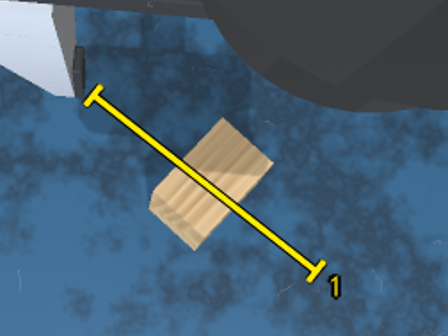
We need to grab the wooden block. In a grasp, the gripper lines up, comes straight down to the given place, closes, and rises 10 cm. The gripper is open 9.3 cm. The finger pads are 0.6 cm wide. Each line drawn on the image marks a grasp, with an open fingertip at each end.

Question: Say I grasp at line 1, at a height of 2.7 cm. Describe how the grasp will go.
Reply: It's held firmly, and lifts cleanly.
